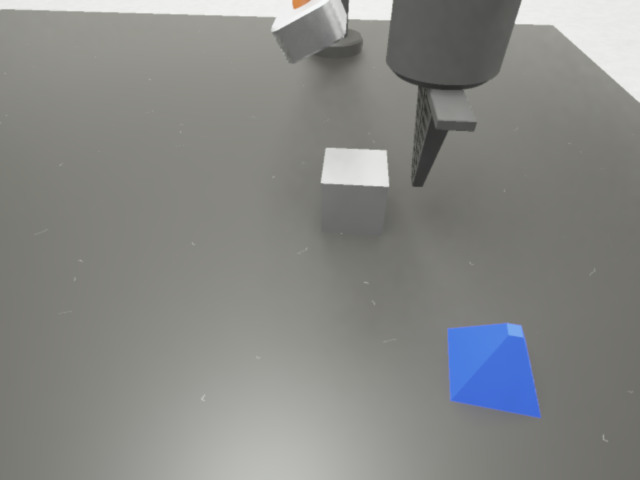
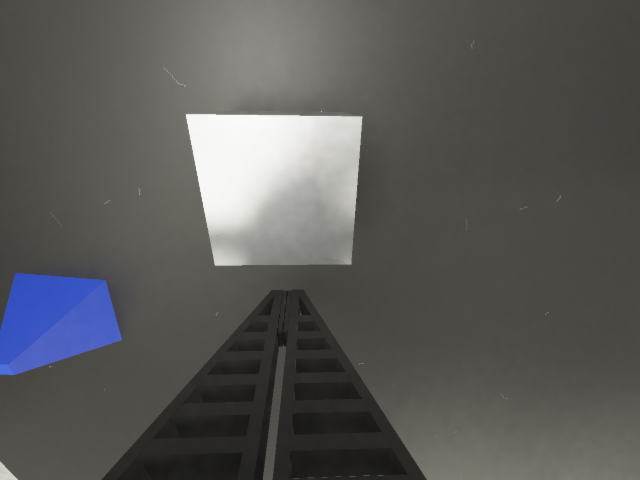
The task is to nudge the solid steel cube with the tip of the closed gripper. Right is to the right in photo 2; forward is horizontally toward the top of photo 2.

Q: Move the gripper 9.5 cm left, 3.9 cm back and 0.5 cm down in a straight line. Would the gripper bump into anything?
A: No.
